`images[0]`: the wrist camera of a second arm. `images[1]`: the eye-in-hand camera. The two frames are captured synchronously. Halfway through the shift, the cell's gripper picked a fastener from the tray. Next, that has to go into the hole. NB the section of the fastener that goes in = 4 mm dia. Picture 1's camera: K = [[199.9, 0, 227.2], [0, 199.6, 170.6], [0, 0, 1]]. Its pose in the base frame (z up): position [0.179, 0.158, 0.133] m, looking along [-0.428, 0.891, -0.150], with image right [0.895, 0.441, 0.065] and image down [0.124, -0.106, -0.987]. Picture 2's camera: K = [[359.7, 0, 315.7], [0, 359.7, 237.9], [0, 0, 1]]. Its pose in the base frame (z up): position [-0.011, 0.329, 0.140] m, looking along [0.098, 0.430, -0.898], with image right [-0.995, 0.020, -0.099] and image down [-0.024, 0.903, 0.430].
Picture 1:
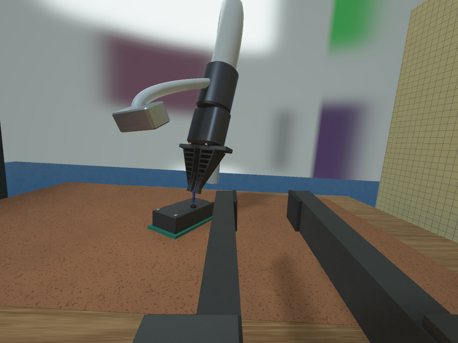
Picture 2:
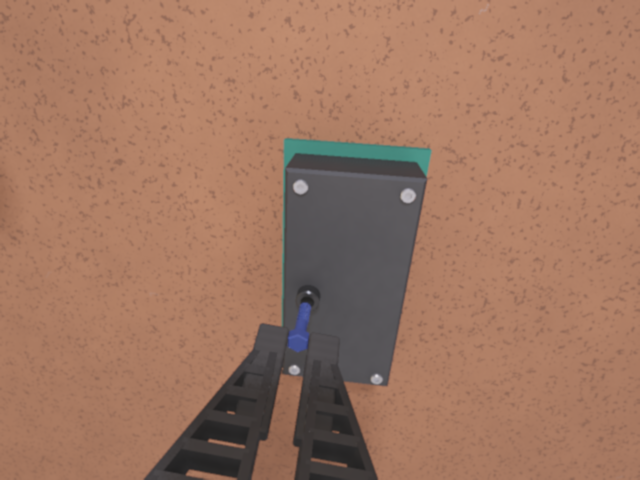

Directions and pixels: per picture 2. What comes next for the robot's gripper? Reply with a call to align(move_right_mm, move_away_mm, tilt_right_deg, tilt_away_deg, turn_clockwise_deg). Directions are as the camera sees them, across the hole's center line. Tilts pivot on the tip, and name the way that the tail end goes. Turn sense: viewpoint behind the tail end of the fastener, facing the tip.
align(0.3, 0.3, 0, 0, 0)
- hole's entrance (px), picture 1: [193, 204]
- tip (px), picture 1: [193, 202]
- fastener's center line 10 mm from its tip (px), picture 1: [193, 196]
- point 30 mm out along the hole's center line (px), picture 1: [194, 185]
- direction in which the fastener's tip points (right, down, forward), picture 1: [-0.07, 0.99, 0.15]
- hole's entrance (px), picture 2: [307, 302]
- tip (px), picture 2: [305, 307]
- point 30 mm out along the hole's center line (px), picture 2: [294, 363]
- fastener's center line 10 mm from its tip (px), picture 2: [301, 325]
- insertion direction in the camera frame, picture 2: [0.10, -0.43, 0.90]
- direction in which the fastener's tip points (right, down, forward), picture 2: [0.10, -0.43, 0.90]
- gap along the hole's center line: 3.5 mm
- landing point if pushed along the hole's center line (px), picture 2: [306, 301]
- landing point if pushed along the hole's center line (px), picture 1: [193, 204]
